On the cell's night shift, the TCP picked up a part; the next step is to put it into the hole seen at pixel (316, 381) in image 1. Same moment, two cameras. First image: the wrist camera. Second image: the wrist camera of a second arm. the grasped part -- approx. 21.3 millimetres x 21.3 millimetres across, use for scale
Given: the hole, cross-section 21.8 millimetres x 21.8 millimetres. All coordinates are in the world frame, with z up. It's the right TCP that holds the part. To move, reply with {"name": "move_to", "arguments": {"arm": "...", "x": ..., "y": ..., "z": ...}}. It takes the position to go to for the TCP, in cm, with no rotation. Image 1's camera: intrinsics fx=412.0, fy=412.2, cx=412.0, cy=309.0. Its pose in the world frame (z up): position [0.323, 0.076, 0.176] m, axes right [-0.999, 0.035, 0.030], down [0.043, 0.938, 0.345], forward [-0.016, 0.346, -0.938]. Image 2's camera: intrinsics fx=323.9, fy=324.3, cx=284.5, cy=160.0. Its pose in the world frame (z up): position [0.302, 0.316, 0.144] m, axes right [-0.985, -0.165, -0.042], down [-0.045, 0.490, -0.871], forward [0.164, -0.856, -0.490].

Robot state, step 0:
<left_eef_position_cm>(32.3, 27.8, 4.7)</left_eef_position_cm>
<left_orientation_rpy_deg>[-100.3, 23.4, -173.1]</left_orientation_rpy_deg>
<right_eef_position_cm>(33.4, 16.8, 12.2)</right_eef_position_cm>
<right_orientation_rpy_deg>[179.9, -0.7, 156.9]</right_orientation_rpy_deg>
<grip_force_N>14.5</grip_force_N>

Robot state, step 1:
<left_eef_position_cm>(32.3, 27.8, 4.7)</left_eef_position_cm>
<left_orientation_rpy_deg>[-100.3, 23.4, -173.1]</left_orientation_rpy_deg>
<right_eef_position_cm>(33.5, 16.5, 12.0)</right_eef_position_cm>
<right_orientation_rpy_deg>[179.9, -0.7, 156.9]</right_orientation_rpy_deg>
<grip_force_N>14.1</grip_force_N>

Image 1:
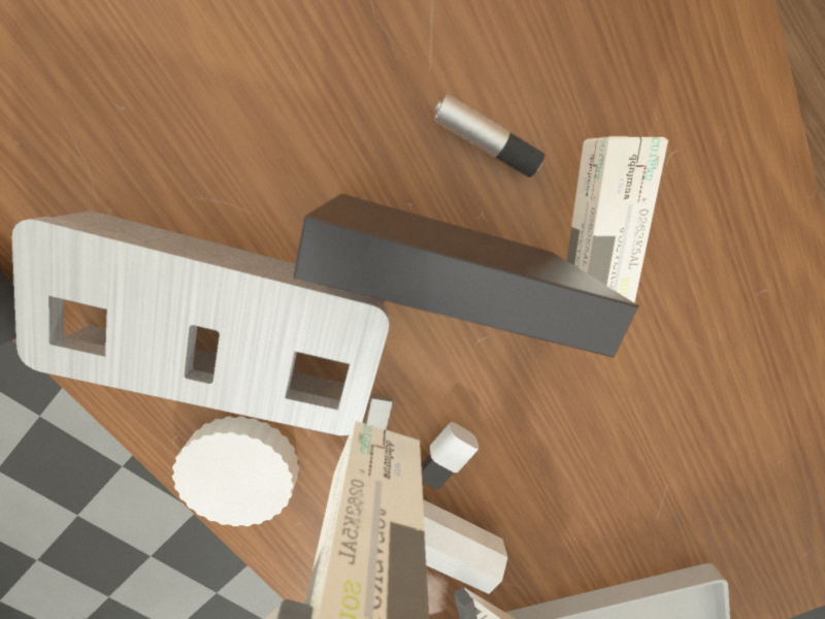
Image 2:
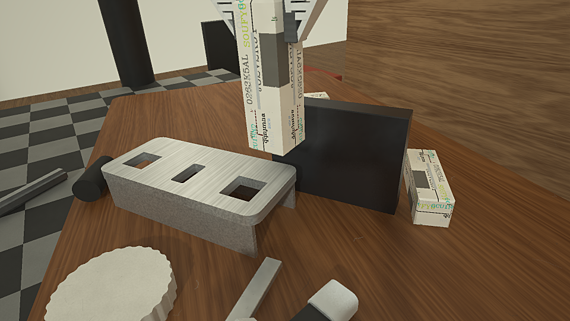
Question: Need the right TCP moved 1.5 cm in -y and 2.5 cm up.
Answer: {"name": "move_to", "arguments": {"arm": "right", "x": 33.5, "y": 15.0, "z": 14.5}}
